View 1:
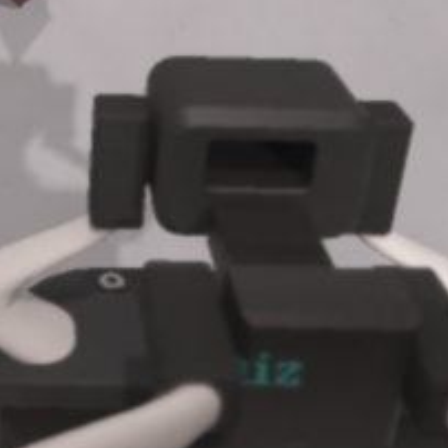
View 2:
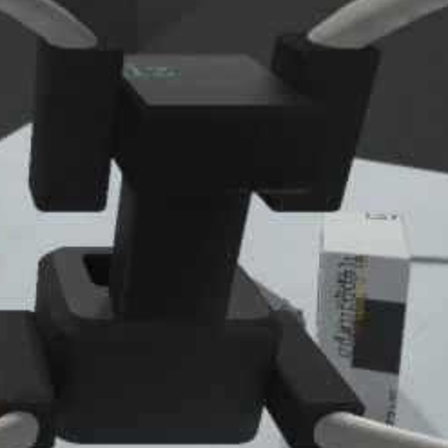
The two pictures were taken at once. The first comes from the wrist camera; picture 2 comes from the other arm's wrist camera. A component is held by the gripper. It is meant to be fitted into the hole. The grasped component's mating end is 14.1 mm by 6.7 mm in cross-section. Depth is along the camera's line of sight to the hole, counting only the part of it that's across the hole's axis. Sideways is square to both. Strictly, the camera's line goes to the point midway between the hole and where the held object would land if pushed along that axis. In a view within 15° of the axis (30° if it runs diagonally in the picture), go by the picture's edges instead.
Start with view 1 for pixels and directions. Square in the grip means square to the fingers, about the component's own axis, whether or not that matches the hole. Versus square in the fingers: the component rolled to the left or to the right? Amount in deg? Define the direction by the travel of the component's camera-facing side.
0°
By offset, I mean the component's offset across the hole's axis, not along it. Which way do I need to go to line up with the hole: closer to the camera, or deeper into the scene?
Closer to the camera.
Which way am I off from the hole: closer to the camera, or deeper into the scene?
Deeper into the scene.
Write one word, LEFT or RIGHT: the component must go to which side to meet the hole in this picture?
RIGHT
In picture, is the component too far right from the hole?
No
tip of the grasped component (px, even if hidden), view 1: [255, 225]
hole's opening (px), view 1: [260, 166]
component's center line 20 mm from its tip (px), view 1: [292, 318]
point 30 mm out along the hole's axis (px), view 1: [323, 307]
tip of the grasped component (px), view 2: [164, 307]
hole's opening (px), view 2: [140, 269]
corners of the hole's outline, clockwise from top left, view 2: [82, 254], [183, 254], [202, 285], [93, 285]
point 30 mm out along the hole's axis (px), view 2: [168, 72]
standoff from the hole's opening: 0.5 mm
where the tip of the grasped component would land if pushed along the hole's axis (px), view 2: [164, 309]
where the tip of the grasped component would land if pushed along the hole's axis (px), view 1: [255, 223]
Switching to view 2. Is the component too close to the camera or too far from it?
Too close
